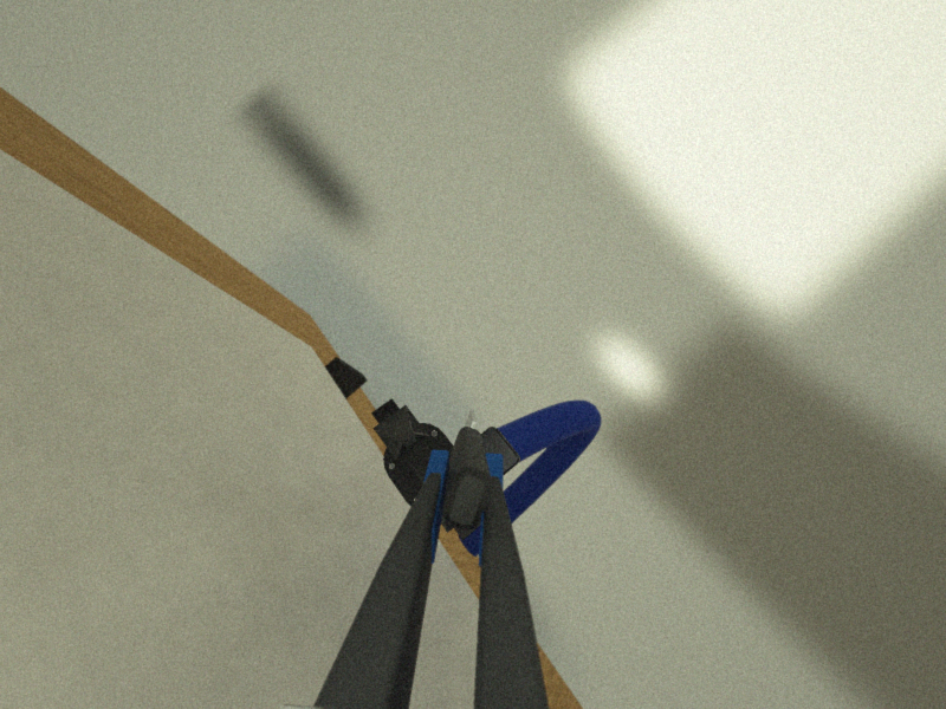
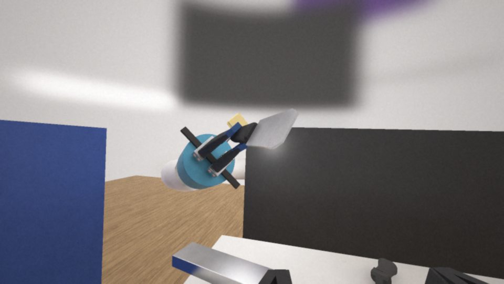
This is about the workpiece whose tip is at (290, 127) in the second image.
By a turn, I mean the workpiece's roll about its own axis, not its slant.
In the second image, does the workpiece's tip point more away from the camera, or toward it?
Toward
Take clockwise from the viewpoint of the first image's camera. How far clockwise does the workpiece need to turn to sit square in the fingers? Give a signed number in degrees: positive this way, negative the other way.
-17
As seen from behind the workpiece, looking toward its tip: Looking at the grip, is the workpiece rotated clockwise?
Yes
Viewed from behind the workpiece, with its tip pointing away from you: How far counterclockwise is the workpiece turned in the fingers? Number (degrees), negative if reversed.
-17
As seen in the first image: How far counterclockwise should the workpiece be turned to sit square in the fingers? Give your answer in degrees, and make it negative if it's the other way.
17
